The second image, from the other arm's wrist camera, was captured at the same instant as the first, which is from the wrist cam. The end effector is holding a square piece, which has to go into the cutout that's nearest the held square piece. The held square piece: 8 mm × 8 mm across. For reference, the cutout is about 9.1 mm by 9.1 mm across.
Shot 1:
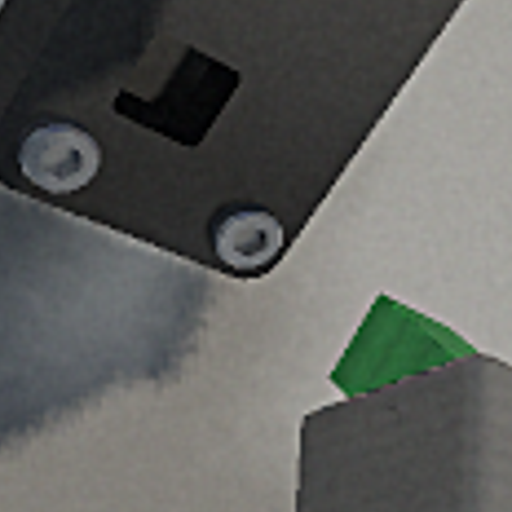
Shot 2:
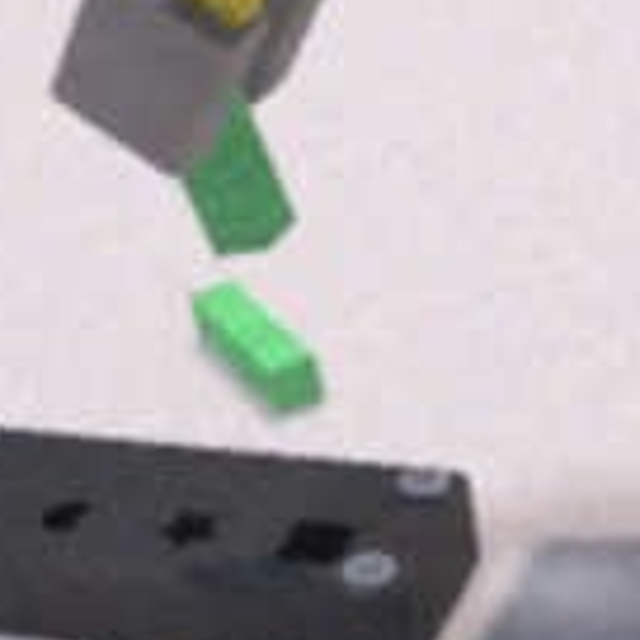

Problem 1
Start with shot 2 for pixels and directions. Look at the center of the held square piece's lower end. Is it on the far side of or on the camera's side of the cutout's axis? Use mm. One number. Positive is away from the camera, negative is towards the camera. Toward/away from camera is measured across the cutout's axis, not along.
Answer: +6.2
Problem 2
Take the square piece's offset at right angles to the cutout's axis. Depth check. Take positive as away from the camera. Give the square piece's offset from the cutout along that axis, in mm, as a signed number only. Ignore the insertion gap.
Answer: +6.2
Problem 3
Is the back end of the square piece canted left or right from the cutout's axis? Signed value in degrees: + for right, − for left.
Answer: -12
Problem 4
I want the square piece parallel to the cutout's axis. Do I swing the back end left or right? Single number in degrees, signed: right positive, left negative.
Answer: +12
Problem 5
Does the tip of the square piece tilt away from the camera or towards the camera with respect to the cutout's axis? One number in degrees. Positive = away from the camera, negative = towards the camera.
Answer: -6
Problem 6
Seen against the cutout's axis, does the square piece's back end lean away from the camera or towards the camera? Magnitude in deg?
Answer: away, 6°
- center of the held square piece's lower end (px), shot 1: (392, 354)
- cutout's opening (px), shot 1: (177, 92)
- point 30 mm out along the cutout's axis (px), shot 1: (275, 278)
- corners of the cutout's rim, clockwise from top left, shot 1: (158, 28), (245, 75), (195, 150), (108, 110)
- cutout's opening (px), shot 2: (316, 542)
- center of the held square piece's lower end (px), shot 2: (256, 238)
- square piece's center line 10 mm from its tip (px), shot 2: (222, 161)
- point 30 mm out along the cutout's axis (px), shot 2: (273, 339)
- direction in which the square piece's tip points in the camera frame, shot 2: [0.29, 0.77, 0.56]
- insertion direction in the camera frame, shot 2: [0.07, 0.77, 0.63]
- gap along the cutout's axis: 40.3 mm
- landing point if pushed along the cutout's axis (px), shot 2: (315, 515)
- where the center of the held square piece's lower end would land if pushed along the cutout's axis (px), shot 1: (244, 97)
